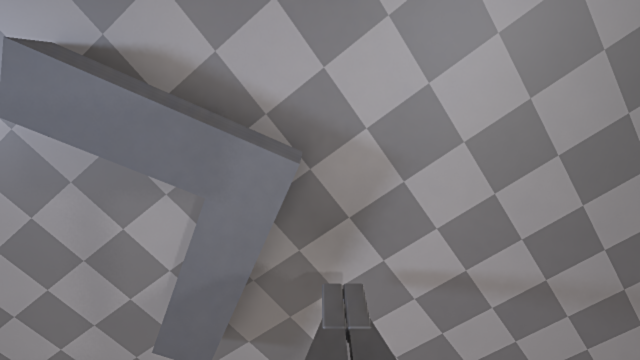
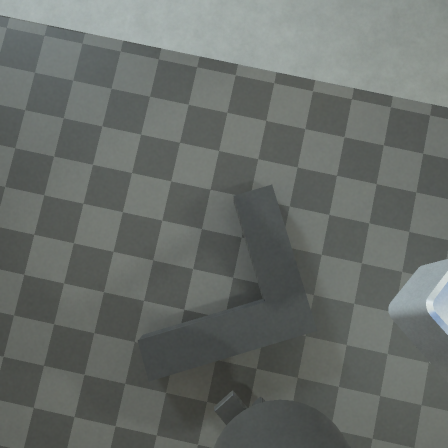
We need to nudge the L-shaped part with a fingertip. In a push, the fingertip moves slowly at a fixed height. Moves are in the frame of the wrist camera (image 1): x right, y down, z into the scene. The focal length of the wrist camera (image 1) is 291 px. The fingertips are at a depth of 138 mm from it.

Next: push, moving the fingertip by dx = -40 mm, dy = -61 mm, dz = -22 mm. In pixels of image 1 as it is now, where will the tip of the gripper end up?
[247, 160]

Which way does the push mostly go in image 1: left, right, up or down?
up

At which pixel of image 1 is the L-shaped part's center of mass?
[190, 210]

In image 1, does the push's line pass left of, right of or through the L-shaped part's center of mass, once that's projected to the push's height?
Right of it

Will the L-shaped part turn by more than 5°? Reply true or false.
true
